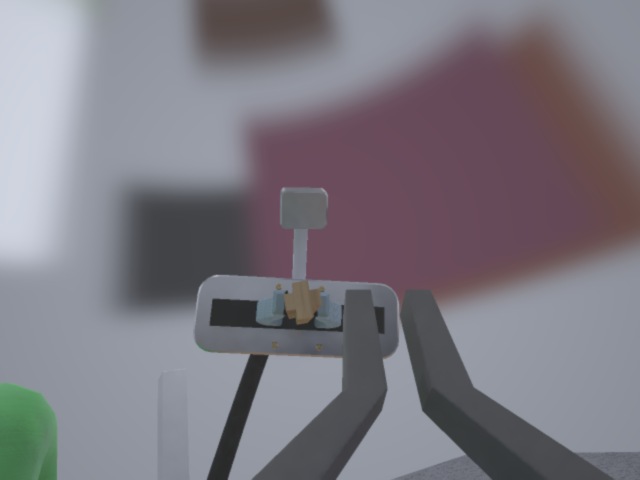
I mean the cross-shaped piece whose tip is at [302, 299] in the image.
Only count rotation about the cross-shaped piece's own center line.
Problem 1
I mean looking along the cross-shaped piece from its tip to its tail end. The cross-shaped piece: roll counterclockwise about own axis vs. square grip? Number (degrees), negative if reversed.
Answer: 13
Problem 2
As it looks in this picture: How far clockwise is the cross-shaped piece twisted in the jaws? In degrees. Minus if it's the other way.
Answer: -13
